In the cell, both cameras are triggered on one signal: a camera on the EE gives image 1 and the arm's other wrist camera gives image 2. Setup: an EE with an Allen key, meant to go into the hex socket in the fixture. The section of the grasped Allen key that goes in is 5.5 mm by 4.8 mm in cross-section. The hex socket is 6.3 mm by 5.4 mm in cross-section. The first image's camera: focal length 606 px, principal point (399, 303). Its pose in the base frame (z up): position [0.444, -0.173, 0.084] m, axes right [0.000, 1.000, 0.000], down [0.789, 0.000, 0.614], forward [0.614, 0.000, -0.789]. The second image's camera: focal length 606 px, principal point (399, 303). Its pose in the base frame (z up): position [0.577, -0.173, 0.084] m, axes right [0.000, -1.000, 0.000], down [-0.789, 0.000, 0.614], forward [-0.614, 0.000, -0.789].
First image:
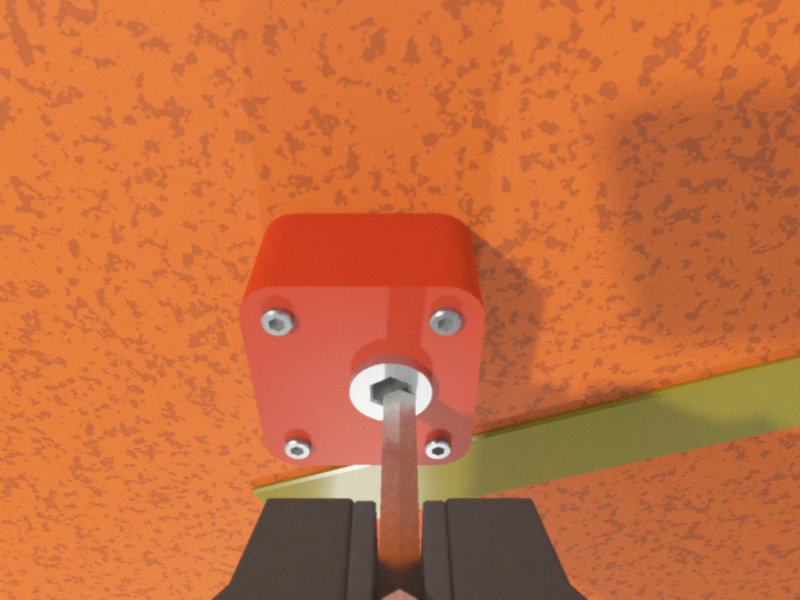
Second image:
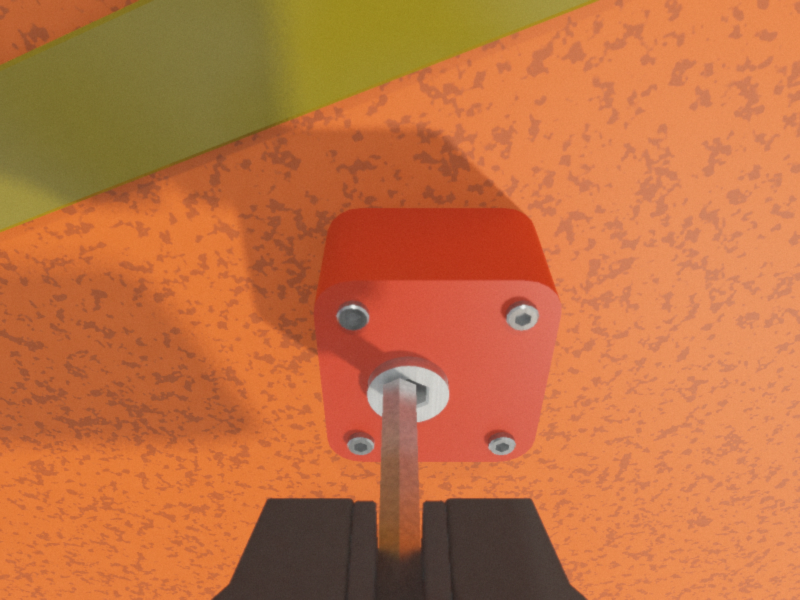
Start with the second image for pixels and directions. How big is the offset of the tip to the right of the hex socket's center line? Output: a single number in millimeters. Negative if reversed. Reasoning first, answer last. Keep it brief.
Tip at (399, 389), hex socket at (408, 395)
Gap along the axis ≈ 0.1 mm
Pushed straight in, it lands at (399, 389)
Its miss has a component of 8.7 px to the left
Scale that way ≈ 6.74 px/mm
Offset = 8.7 / 6.74 = 1.3 mm
So: -1.3
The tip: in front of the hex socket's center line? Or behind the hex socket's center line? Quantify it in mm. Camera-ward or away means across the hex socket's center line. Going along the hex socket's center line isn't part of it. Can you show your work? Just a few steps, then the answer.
The second image: tip at (399, 389), hex socket at (408, 395)
The first image: tip at (399, 400), hex socket at (390, 393)
Let g be the gap along the axis, d the offset away from the second image's camera, and s the offset to the right in the second image
s ≈ -1.3 mm
In the second image it looks -0.9 mm out along the axis: 0.73 g + 0.69 d + 0.01 s = -0.9
In the first image it looks 1.1 mm out along the axis: 0.72 g - 0.69 d + 0.02 s = 1.1
Solving: g = 0.2 mm, d = -1.5 mm
So: 1.5 mm in front
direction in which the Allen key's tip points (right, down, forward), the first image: [0.00, -0.61, 0.79]
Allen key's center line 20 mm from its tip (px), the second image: (399, 509)
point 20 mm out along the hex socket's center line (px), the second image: (410, 515)
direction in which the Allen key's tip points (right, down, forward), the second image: [0.00, -0.61, 0.79]
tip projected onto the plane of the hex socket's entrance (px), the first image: (399, 400)
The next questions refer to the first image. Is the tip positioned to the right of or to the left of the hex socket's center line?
right
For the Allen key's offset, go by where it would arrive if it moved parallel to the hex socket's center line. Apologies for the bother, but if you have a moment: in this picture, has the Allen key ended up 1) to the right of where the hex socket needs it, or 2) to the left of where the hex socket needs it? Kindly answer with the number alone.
1
